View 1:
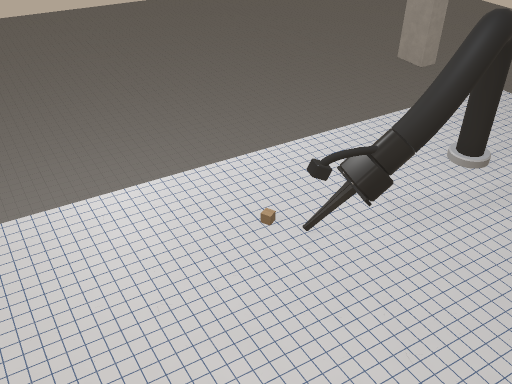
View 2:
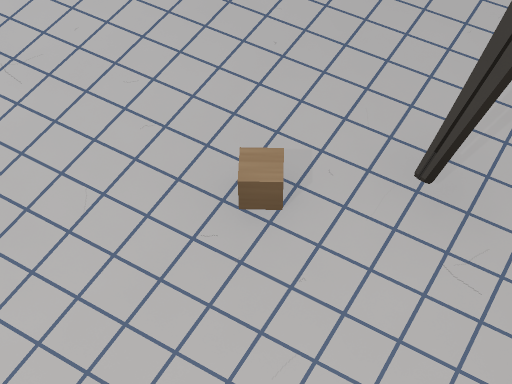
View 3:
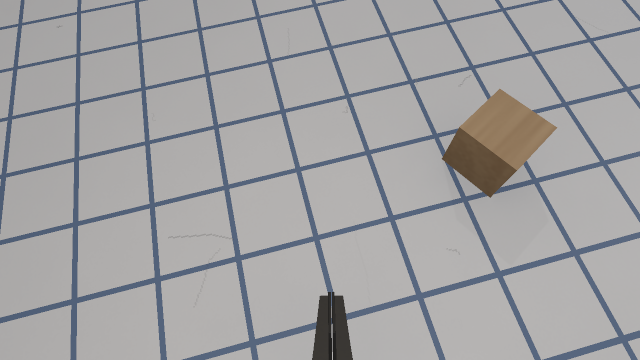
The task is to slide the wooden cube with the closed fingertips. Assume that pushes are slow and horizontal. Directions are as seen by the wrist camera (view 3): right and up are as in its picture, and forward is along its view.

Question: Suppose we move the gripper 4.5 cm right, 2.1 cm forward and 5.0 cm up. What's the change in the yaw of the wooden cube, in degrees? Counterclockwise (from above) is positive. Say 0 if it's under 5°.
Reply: -30

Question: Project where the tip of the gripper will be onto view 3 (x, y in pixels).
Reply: (468, 135)

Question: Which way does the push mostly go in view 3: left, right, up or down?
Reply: up

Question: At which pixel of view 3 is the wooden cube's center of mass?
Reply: (494, 144)
